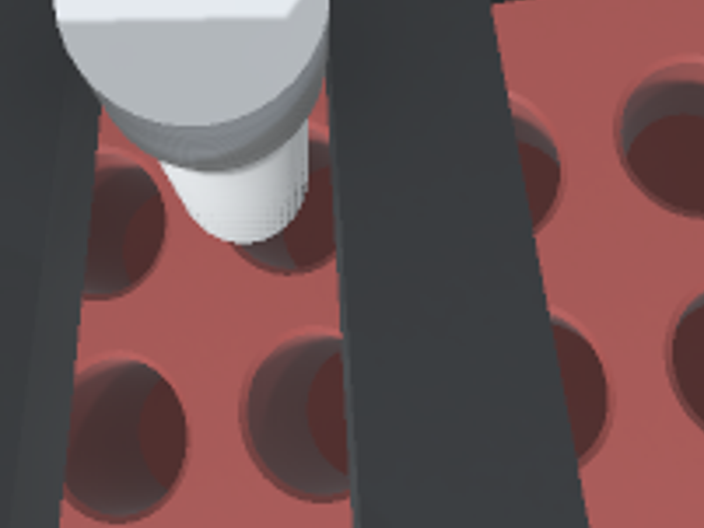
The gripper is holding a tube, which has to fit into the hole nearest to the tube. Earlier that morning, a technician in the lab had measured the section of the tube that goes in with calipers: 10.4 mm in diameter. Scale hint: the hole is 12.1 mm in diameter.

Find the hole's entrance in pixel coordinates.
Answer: (287, 194)
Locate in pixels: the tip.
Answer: (242, 176)
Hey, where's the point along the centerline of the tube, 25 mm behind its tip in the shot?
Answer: (228, 122)
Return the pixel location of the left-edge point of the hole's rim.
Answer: (220, 196)
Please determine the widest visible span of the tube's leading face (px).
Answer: 120
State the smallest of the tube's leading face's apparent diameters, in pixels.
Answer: 115
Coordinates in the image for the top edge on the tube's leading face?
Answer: (241, 116)
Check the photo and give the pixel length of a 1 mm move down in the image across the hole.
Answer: 11.9
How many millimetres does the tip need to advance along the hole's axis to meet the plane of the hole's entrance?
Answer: Hard to tell when looking along the axis: roughly 5 to 20 mm. A look from the side would settle it.
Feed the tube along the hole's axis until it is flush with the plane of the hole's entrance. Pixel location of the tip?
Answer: (276, 195)
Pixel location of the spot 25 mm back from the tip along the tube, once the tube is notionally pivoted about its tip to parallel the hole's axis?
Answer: (157, 126)
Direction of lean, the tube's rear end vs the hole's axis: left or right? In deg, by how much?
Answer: 10.9° right
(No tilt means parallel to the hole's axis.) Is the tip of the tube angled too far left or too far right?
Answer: Too far left
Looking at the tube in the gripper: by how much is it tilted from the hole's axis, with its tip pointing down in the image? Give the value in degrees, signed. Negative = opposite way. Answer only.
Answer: +0.3
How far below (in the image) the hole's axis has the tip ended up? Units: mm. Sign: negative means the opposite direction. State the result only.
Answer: +0.1
